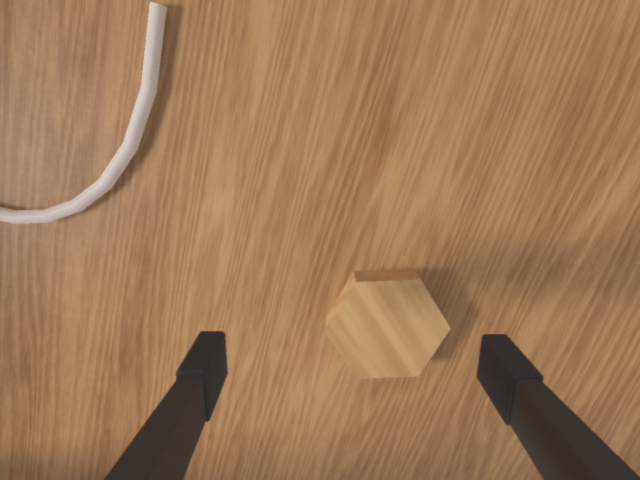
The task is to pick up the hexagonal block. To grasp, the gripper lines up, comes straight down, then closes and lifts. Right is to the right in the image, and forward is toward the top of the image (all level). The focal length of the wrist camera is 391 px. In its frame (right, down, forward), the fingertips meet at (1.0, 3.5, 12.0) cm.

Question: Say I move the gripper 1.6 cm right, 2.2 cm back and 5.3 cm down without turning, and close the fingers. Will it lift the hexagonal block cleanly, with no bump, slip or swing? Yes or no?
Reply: Yes

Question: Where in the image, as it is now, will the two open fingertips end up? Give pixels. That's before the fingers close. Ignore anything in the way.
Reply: (293, 329) and (463, 331)

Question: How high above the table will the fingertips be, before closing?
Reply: 0.7 cm
